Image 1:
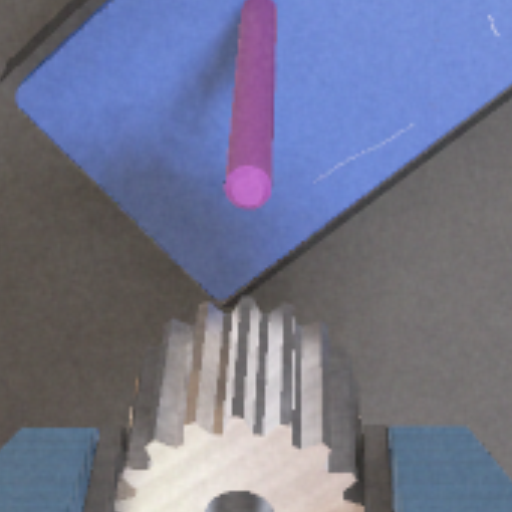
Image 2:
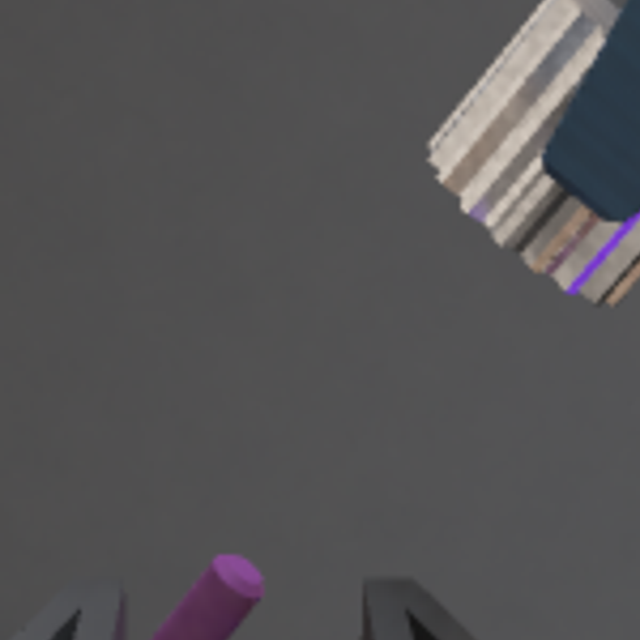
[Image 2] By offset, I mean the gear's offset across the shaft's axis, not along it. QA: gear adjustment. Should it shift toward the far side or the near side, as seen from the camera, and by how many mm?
Near side, 1 mm
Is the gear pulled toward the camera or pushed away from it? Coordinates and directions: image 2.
pushed
